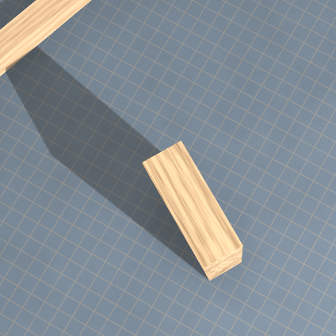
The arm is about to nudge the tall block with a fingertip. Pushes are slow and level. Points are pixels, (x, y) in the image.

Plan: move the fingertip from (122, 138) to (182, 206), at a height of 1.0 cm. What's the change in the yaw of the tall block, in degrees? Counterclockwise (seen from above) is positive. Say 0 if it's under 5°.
0
